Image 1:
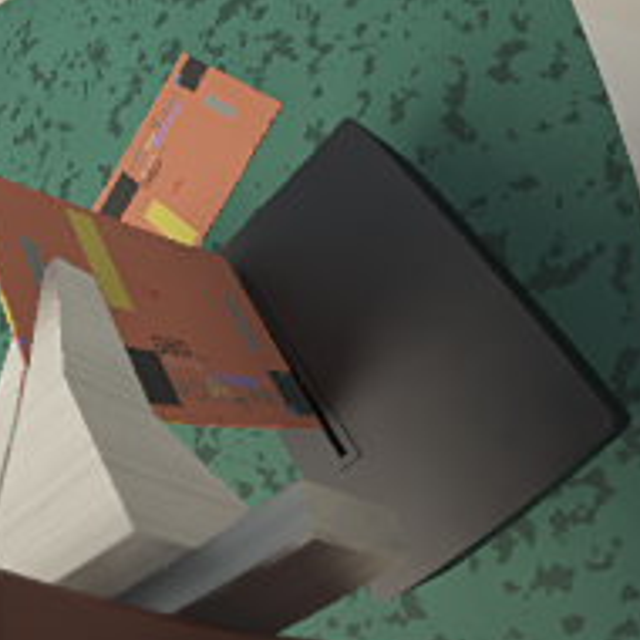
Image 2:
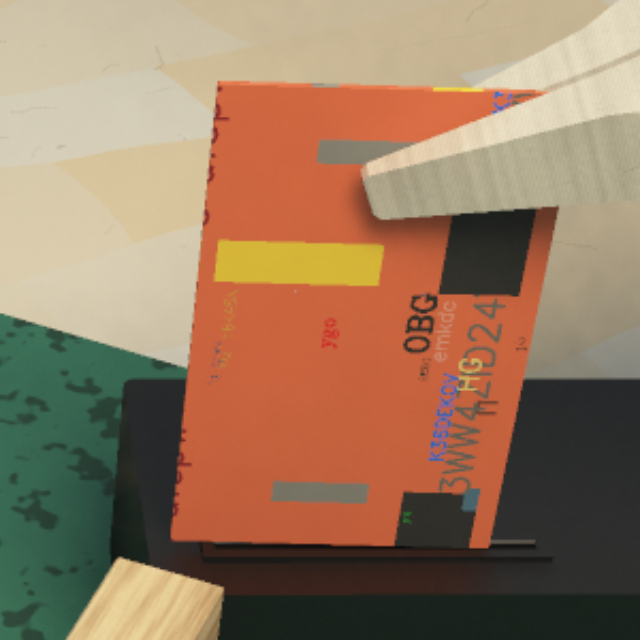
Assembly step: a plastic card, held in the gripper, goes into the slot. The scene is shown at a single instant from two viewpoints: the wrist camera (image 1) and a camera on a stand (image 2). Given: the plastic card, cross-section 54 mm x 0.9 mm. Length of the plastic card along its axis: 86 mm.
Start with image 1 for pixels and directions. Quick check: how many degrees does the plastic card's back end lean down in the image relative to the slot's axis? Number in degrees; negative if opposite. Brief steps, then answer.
Tip at [270, 338]
50 mm back along its center line: [136, 308]
If it were straight, that would be at [136, 308]
The difference has a component of 0.0 px up in the image
At about 5.03 px/mm, that's 0.0 / 5.03 = 0.0 mm
Its back end leans asin(0.0 / 50) = 0° that way
=> 0
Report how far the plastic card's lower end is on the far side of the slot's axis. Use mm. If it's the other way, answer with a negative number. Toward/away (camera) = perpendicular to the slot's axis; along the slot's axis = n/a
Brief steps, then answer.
Image 1: tip at [270, 338], slot at [285, 364]
Image 2: tip at [329, 543], slot at [376, 544]
Let g be the gap along the axis, d the offset away from image 1's camera, and s the offset downward in image 1
s ≈ -5.4 mm
In image 1 it looks 5.0 mm out along the axis: 0.52 g + 0.86 d + 0.02 s = 5.0
In image 2 it looks -1.0 mm out along the axis: 0.8 g - 0.5 d - 0.34 s = -1.0
Solving: g = 0.1 mm, d = 5.9 mm
=> 5.9
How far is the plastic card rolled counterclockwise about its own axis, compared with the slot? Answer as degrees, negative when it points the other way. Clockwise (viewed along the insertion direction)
-3
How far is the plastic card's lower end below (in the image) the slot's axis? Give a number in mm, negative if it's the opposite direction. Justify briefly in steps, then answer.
Tip at [270, 338], slot at [285, 364]
Gap along the axis ≈ 0.1 mm
Pushed straight in, it lands at [270, 338]
Its miss has a component of 22.1 px up in the image
Scale that way ≈ 4.09 px/mm
Offset = 22.1 / 4.09 = 5.4 mm
=> -5.4
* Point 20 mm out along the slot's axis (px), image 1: [240, 356]
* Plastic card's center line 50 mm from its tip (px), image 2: [368, 293]
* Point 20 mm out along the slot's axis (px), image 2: [392, 449]
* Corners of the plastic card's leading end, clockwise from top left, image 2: [178, 538], [479, 546], [480, 549], [178, 541]
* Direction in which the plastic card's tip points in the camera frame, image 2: [-0.03, 0.76, 0.65]
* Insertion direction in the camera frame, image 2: [-0.03, 0.76, 0.65]
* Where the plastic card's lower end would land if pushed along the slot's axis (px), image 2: [329, 544]
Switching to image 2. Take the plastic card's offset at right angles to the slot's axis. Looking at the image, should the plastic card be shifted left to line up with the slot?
No
